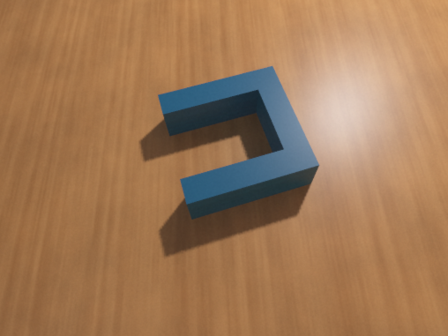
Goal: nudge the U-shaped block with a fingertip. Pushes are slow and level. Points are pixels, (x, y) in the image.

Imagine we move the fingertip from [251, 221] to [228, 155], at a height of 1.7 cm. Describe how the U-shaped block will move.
It slides, and turns clockwise by about 25° (seen from above).
